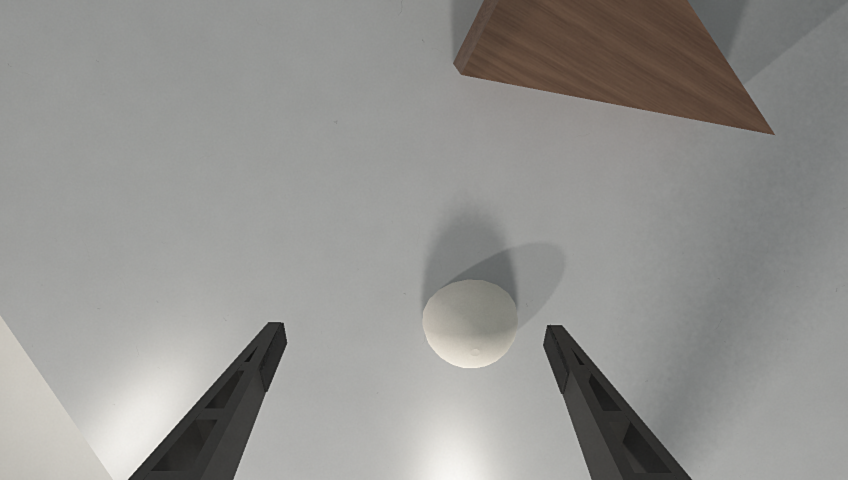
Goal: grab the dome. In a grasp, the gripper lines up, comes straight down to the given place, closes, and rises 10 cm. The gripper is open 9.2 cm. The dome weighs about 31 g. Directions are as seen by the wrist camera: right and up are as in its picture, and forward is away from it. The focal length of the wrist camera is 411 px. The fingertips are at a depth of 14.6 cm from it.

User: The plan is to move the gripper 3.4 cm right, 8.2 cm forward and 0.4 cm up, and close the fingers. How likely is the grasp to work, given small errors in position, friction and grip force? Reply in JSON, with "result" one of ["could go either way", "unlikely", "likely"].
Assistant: {"result": "unlikely"}

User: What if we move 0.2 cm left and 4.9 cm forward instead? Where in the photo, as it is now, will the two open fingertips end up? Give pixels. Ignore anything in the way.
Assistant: (315, 309) and (509, 311)

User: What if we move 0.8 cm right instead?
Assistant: (308, 332) and (567, 335)

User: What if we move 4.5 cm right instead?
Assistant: (411, 332) and (669, 335)

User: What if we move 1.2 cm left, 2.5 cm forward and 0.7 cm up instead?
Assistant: (276, 301) and (497, 304)
